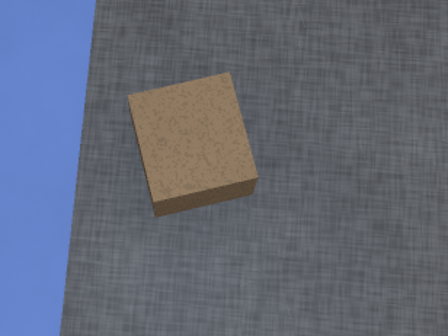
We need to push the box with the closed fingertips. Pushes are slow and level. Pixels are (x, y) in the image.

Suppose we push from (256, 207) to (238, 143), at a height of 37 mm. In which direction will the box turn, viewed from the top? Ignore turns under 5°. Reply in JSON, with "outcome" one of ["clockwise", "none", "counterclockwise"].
{"outcome": "counterclockwise"}
